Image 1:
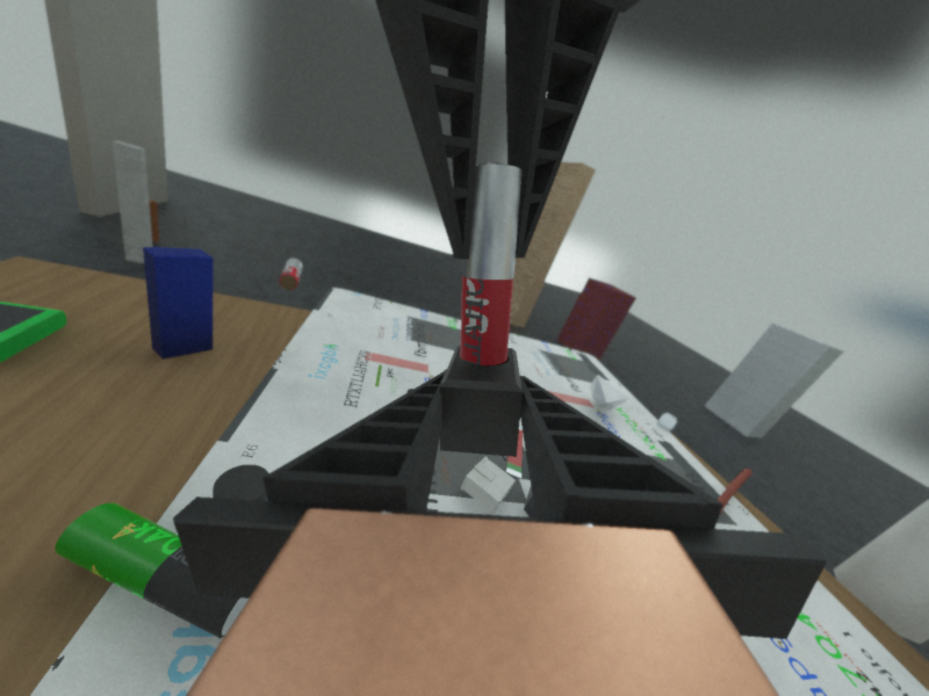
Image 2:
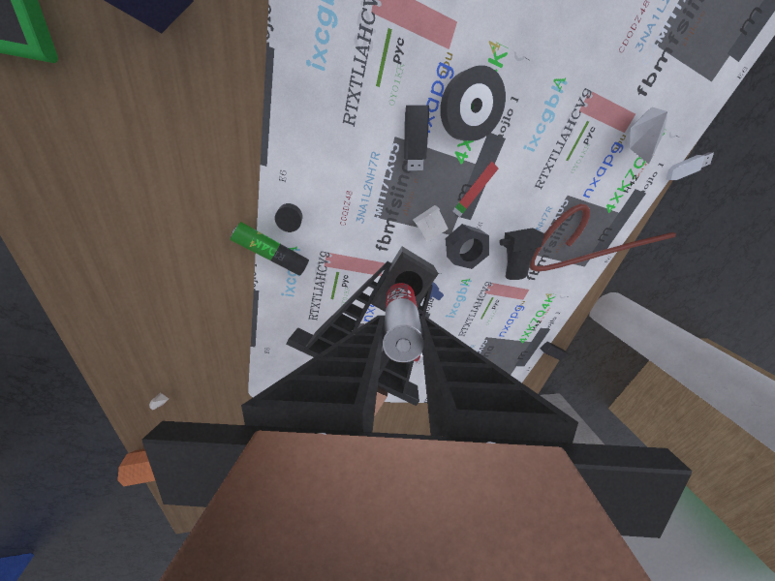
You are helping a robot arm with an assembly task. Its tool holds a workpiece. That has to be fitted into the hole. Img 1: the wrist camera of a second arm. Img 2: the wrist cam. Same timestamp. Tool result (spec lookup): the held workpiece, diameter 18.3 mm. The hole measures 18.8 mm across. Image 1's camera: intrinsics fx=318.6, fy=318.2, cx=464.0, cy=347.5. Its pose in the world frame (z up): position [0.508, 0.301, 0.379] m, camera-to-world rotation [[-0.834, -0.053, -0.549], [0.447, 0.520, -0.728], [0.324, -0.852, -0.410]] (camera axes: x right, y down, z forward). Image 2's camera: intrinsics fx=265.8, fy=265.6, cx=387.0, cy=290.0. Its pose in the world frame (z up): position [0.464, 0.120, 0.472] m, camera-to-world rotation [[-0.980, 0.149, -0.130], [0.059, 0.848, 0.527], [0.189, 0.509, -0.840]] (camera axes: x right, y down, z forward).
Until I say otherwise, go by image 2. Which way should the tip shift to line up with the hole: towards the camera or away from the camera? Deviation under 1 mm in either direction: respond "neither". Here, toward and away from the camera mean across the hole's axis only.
towards
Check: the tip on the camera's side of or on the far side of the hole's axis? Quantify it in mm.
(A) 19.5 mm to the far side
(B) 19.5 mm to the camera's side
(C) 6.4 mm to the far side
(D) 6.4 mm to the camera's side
C
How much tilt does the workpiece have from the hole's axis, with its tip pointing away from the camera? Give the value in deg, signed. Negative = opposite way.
0
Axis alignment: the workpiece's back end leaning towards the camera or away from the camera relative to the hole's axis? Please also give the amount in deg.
0°
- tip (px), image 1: [483, 357]
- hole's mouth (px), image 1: [486, 357]
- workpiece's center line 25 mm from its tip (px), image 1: [486, 293]
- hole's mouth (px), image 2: [408, 284]
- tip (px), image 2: [400, 295]
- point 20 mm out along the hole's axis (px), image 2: [409, 294]
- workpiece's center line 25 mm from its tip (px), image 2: [401, 309]
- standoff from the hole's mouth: 3.1 mm
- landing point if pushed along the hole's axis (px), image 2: [400, 294]
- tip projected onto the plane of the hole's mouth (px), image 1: [483, 365]
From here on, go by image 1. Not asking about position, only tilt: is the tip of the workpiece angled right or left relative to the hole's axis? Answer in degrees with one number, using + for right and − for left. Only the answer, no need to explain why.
-1
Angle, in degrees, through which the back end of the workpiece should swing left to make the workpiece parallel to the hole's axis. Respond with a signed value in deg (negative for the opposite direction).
+1
